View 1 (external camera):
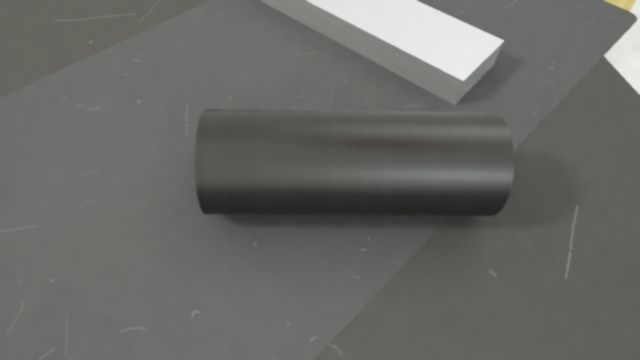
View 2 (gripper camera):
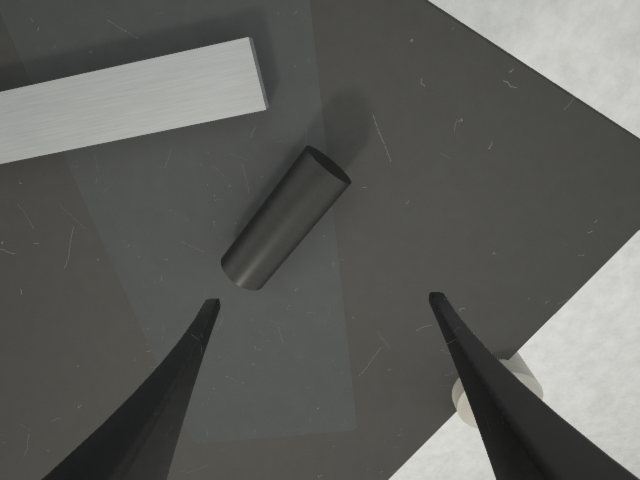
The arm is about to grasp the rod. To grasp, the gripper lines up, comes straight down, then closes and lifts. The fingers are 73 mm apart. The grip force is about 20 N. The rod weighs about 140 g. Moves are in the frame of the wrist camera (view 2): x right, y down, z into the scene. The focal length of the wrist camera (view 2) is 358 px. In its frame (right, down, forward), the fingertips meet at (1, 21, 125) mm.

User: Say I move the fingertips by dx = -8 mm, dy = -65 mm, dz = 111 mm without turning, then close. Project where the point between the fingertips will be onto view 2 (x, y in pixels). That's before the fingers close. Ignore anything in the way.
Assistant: (310, 172)

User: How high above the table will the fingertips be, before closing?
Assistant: 46 mm

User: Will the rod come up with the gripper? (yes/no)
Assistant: no
